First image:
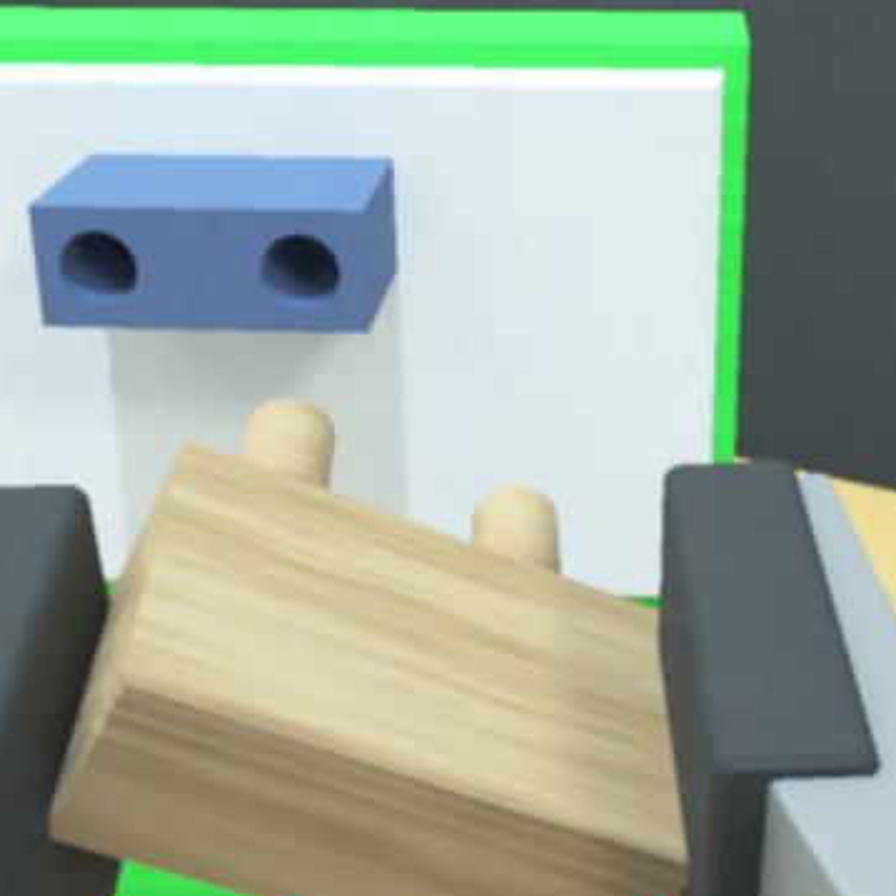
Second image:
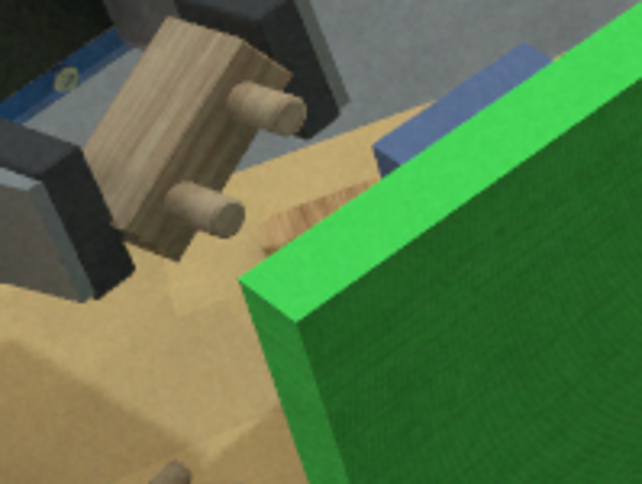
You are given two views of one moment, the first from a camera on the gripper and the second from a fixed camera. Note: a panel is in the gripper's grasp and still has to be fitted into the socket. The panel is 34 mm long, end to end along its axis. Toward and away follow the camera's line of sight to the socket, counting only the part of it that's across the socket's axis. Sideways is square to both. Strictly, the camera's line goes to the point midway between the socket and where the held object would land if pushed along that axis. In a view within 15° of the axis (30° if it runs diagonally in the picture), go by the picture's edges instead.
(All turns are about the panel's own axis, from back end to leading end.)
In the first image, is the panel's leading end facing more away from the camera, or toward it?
Away

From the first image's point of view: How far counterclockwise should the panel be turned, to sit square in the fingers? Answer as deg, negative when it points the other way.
+27.6

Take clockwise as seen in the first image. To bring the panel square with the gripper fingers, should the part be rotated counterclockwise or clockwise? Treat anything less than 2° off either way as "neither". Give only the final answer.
Counterclockwise

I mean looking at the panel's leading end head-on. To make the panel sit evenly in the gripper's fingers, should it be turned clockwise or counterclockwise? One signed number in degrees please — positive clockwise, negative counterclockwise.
+27.6
